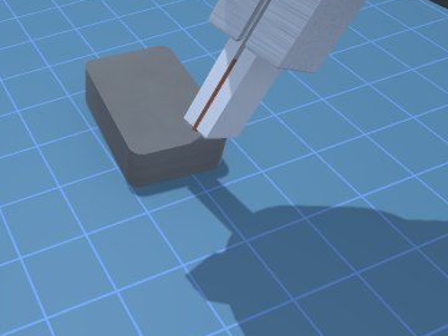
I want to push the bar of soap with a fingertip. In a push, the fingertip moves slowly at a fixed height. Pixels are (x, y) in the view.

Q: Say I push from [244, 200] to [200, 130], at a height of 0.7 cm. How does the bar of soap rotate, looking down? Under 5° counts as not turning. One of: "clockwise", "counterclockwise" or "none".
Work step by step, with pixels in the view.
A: In the view, it goes mostly up.
The center of mass is at [150, 111]. Projected to the push's height, it's at [149, 119].
The push's line passes right of the center of mass.
Pushing up, right of the center of mass, turns it counterclockwise.
Answer: counterclockwise
